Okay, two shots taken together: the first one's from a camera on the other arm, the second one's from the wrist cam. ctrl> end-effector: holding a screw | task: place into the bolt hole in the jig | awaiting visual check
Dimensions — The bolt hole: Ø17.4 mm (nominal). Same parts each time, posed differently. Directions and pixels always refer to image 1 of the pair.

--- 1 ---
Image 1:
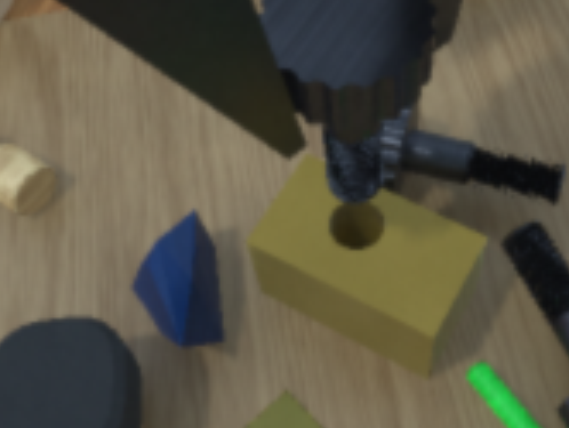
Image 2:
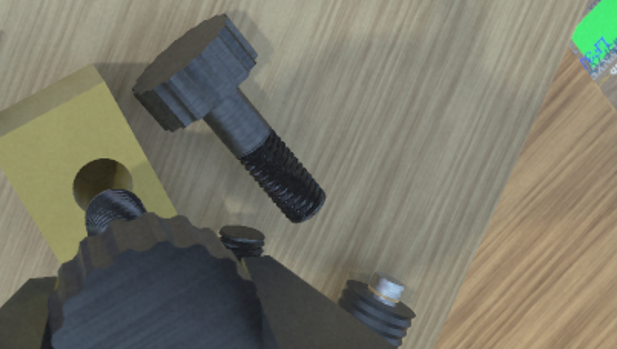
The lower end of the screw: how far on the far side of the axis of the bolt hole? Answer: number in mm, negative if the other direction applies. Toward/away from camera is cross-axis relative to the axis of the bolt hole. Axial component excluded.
0.0

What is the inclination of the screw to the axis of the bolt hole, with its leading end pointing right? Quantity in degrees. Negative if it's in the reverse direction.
0

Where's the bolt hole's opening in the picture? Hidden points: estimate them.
[356, 224]

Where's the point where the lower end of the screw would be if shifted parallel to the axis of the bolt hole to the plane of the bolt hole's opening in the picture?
[357, 224]

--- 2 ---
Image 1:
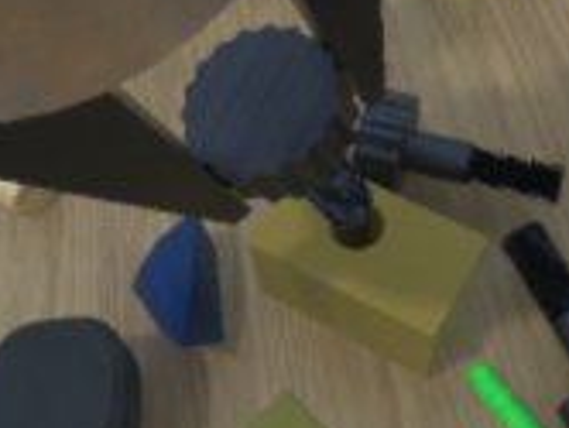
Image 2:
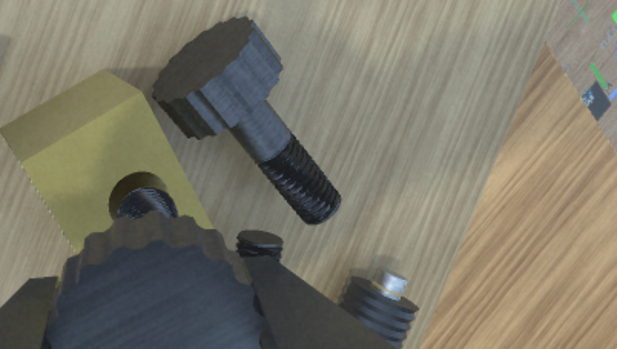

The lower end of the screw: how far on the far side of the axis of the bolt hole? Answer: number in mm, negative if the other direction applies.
-0.1

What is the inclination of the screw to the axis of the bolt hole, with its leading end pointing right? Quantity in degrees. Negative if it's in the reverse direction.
15

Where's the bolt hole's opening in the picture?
[356, 224]

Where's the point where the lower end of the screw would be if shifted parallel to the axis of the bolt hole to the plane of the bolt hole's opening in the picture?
[349, 225]

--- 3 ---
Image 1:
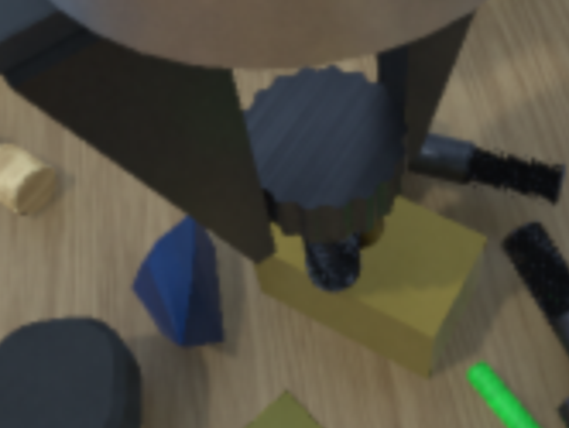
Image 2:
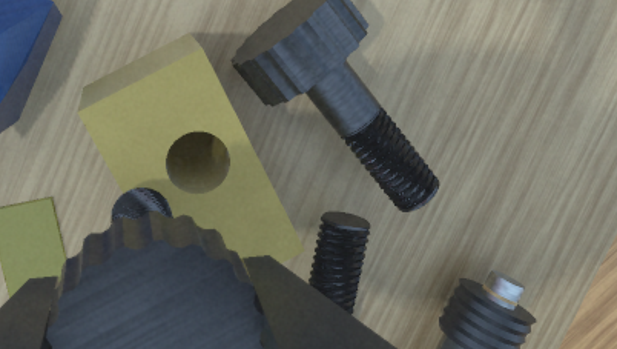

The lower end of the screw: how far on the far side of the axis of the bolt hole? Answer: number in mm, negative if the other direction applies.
-17.6

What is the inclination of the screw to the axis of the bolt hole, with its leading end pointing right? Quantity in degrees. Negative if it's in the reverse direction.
-1

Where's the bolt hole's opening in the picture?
[356, 224]

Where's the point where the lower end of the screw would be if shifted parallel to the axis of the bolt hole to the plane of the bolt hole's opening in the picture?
[335, 279]

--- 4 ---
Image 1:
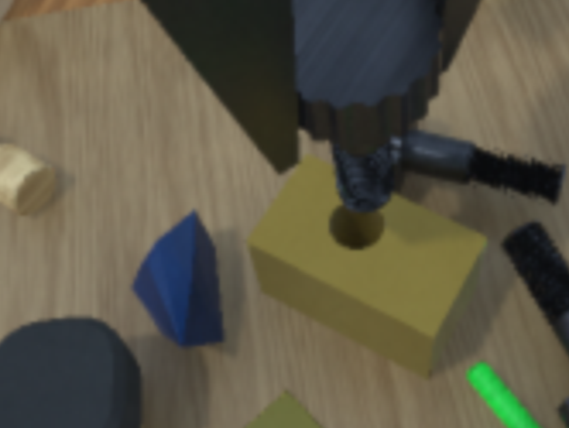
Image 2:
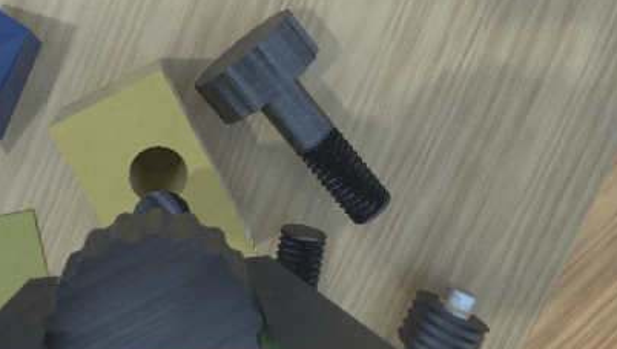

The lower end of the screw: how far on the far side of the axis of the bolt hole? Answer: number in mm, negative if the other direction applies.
-3.8

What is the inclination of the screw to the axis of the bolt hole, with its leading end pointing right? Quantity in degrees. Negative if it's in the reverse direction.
1

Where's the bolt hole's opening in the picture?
[356, 224]

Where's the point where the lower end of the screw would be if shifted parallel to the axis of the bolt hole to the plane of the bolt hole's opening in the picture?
[367, 234]

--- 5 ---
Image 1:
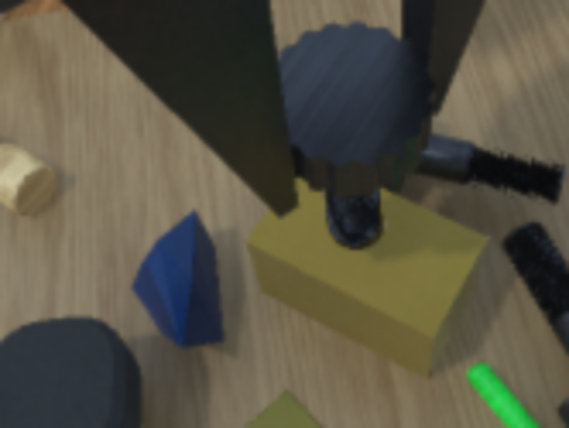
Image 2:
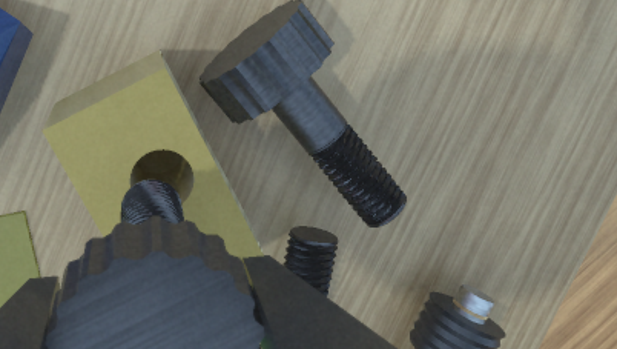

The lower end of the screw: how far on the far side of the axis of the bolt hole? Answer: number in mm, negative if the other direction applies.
-4.8

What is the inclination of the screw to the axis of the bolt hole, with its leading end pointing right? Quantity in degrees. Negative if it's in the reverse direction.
-1

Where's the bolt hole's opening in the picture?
[356, 224]

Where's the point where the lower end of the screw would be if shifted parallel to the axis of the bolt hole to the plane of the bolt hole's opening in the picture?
[354, 238]

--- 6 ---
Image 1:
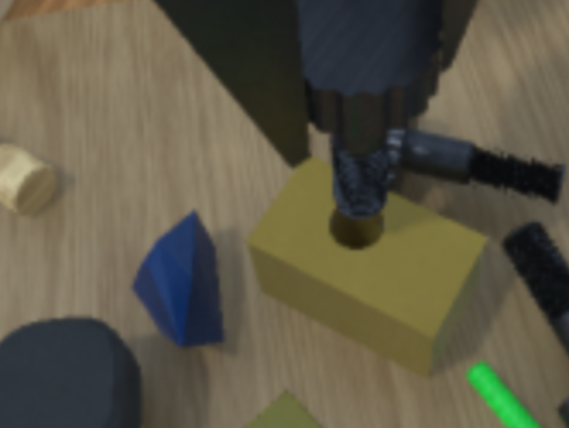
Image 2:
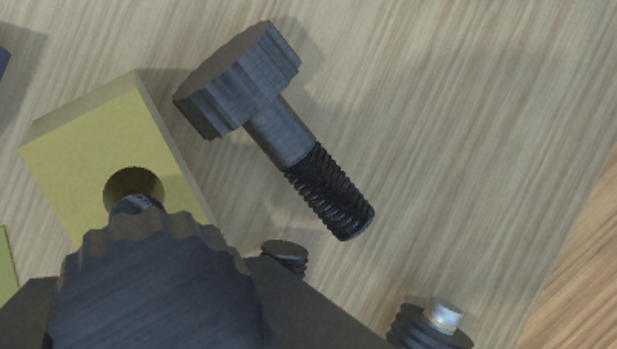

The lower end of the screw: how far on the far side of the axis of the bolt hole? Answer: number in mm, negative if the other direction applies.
-0.8

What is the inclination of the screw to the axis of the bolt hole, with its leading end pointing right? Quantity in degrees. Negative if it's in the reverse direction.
-1

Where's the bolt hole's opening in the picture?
[356, 224]

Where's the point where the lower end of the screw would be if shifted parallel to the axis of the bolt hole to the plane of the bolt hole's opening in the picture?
[361, 226]
